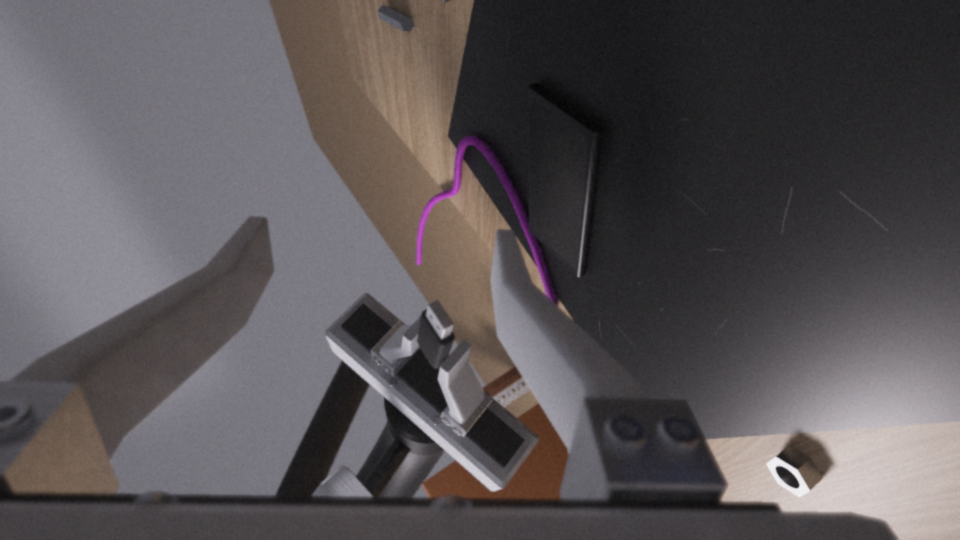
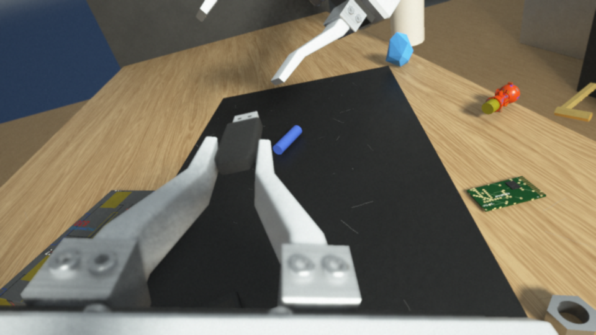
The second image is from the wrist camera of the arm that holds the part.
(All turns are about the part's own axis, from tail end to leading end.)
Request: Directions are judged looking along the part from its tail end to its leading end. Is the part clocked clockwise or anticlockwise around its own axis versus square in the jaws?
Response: Anticlockwise
